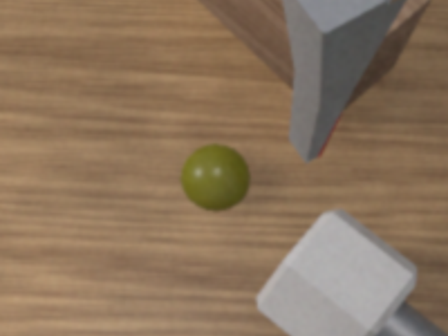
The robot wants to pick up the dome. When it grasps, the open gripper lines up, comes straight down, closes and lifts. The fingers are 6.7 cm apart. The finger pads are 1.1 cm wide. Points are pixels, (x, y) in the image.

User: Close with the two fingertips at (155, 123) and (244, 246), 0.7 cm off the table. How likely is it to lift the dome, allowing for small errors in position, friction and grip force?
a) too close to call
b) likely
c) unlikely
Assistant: a
